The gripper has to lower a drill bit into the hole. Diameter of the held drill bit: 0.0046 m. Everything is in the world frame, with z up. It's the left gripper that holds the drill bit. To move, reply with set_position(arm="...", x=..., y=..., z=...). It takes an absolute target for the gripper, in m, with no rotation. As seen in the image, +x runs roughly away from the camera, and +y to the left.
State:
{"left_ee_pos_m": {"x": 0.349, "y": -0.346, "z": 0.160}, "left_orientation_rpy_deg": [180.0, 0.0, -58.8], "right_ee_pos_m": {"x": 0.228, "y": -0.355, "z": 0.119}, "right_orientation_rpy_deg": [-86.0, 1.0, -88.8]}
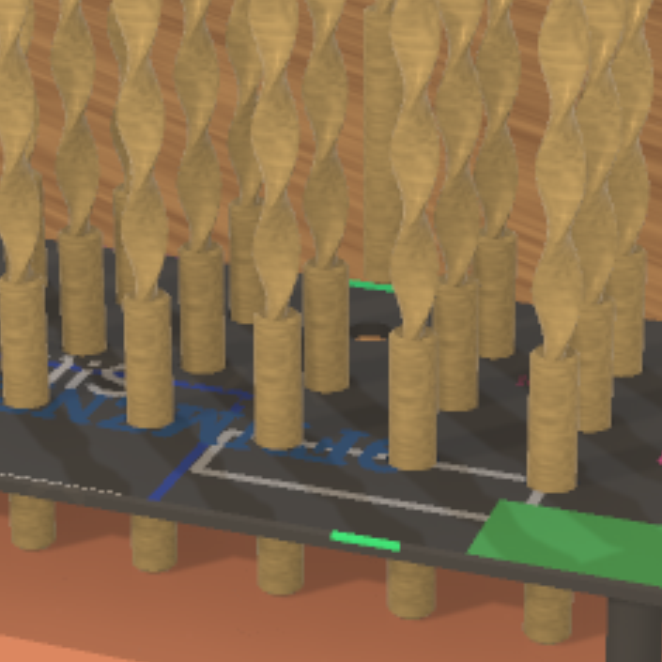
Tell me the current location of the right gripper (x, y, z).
{"x": 0.228, "y": -0.355, "z": 0.119}

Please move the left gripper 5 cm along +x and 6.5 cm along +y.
set_position(arm="left", x=0.399, y=-0.281, z=0.160)

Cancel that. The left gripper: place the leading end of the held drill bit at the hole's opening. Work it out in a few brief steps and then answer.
Now at {"x": 0.349, "y": -0.346, "z": 0.160}
Move by {"x": 0.002, "y": 0.002, "z": -0.007}
x: 0.349 + 0.002 = 0.351
y: -0.346 + 0.002 = -0.344
z: 0.160 - 0.007 = 0.153
So: set_position(arm="left", x=0.351, y=-0.344, z=0.153)
